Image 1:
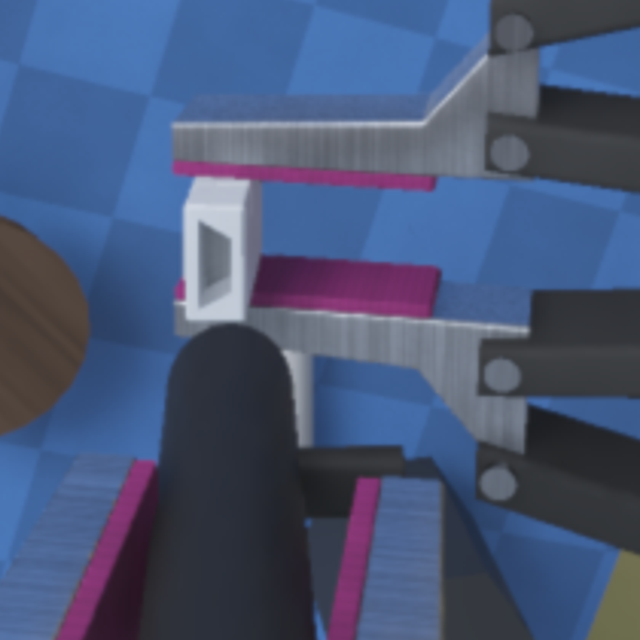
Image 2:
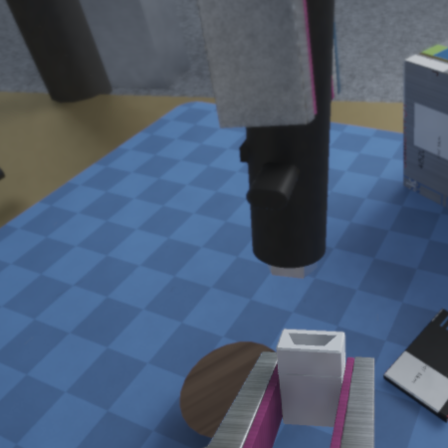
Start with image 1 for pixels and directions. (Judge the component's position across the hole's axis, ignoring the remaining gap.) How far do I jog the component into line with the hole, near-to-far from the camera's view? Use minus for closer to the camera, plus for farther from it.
-1.5 mm
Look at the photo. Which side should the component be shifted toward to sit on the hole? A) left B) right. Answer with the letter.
A
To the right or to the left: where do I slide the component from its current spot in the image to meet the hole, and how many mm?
To the left, 4.9 mm
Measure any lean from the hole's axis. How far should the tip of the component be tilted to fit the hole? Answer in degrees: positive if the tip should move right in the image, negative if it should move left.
+5°
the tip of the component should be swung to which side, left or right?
right
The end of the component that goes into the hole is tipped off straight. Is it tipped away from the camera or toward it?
away
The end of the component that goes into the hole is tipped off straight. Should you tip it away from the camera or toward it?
toward
